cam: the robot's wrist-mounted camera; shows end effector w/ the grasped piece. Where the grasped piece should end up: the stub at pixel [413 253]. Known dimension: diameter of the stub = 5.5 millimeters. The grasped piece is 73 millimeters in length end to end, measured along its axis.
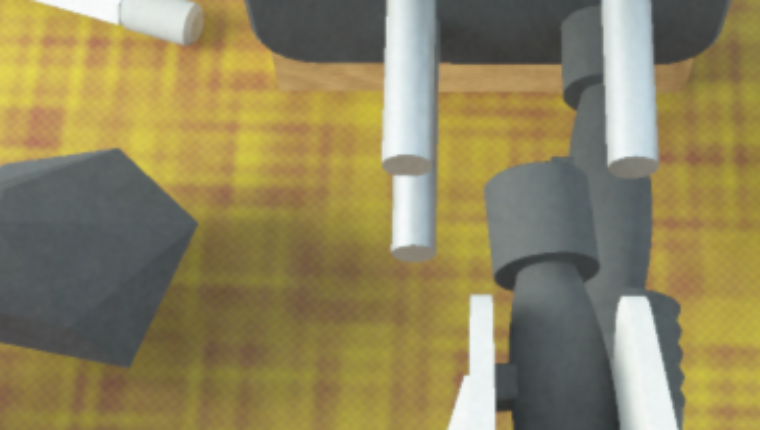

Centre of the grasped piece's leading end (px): (535, 183)
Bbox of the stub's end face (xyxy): [391, 244, 435, 261]
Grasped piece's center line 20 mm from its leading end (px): (558, 361)
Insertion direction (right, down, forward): [0.01, -0.92, 0.39]
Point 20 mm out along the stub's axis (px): (410, 410)
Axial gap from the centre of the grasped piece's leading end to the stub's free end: 2.2 mm
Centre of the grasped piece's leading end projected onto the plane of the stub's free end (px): (535, 165)

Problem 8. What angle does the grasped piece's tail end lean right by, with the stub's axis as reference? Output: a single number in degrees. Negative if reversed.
5.9

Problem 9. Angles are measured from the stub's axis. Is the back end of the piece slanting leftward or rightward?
It slants rightward.

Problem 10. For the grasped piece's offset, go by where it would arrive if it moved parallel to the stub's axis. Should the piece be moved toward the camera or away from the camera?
away from the camera

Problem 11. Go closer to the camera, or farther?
Farther.

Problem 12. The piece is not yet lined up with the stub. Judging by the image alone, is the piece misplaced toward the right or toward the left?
Toward the right
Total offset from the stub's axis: 28.1 mm
